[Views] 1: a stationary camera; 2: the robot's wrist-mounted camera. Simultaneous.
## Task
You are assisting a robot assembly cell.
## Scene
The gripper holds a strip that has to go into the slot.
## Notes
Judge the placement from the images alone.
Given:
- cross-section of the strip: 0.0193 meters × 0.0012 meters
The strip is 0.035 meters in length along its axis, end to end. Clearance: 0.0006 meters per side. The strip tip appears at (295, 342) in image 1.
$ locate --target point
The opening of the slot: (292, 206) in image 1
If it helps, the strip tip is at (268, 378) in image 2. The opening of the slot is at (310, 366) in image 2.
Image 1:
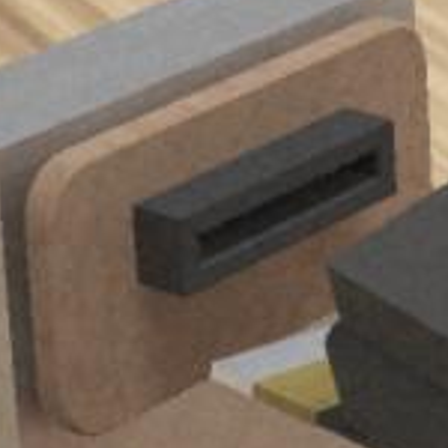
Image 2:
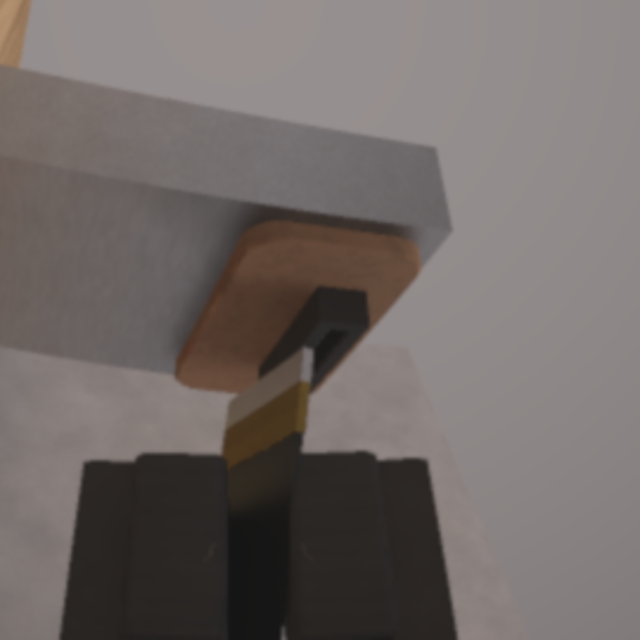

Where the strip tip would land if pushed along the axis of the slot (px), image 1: (245, 326)
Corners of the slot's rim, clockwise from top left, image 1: (200, 236), (378, 150), (379, 178), (202, 264)
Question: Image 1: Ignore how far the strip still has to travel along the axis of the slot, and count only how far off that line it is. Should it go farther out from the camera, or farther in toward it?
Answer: Farther out from the camera, 1 mm.
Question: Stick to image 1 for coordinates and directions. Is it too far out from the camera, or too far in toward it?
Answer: Too far in toward the camera, 1 mm.
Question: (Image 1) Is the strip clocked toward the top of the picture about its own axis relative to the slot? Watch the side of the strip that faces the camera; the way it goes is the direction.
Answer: Yes
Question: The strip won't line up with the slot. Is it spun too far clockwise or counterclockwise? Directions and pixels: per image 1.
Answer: It's spun 10° too far clockwise.
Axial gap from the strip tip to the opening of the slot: 5 mm
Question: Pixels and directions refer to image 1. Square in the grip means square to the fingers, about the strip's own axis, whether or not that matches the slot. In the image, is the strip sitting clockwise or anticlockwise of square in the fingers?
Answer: clockwise
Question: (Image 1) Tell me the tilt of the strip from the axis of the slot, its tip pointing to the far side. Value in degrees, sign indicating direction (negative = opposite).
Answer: -5
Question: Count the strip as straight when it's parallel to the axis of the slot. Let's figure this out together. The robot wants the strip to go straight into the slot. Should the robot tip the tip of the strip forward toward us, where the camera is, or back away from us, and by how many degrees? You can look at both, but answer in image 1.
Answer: Back away from us, 5 degrees.
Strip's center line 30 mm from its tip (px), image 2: (236, 625)
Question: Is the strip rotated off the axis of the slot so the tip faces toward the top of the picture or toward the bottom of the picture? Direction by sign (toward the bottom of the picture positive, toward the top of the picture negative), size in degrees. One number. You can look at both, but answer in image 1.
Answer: -5
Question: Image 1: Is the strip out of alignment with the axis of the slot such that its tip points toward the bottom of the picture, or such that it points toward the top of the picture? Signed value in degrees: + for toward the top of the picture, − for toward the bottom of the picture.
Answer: 5
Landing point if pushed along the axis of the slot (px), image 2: (267, 340)
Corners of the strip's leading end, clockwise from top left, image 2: (228, 401), (304, 347), (313, 350), (236, 404)
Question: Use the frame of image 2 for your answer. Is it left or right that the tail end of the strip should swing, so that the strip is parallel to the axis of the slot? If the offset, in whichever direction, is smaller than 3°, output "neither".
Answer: Right
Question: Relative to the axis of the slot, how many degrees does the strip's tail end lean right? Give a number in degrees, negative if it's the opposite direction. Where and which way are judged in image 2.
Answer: -7
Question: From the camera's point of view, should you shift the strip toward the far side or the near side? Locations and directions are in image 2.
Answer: The far side
